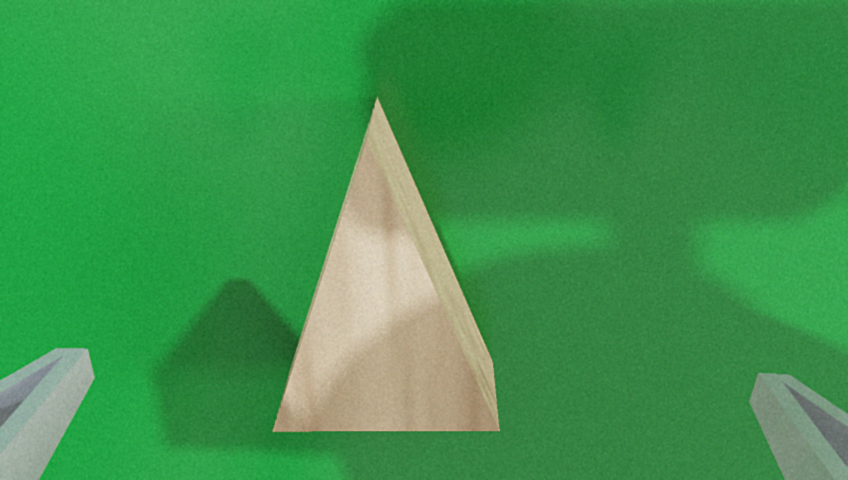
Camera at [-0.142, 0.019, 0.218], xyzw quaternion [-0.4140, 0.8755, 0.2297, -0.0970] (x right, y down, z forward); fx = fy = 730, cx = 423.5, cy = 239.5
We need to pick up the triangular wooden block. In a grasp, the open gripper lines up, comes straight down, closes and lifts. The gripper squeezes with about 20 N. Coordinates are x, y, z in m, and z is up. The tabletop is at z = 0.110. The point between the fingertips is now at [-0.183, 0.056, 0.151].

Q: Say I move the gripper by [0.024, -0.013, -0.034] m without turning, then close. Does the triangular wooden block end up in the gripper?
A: No
